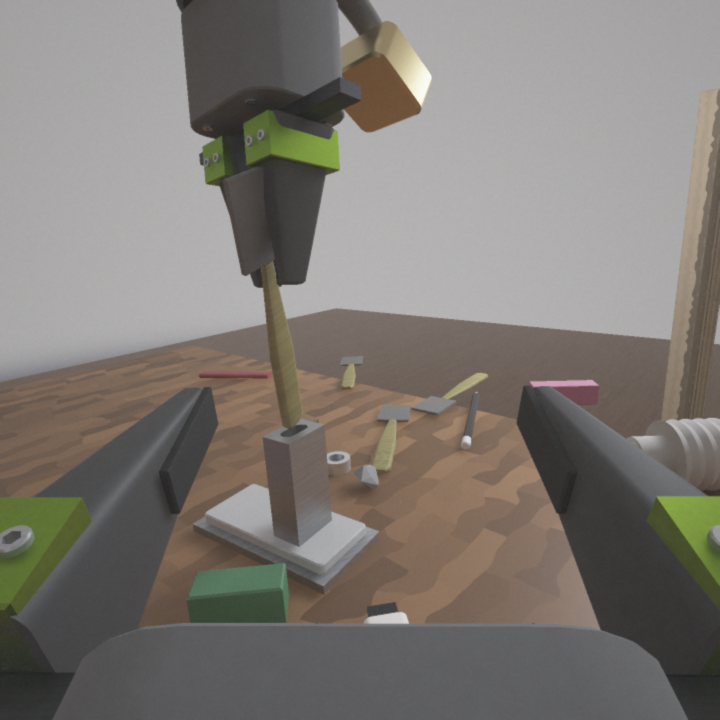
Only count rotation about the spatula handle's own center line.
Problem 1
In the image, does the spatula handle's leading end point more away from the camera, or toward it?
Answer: Away
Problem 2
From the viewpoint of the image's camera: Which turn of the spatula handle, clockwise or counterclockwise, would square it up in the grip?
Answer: Clockwise
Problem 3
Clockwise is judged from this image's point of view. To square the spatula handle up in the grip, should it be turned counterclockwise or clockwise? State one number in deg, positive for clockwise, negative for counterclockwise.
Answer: +8
